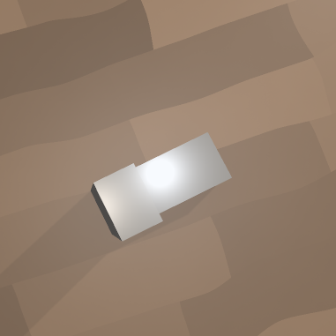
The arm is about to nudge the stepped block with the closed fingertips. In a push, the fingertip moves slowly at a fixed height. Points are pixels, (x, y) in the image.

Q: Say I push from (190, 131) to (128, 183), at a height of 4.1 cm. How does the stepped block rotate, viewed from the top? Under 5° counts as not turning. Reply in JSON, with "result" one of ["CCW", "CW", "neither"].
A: {"result": "CCW"}
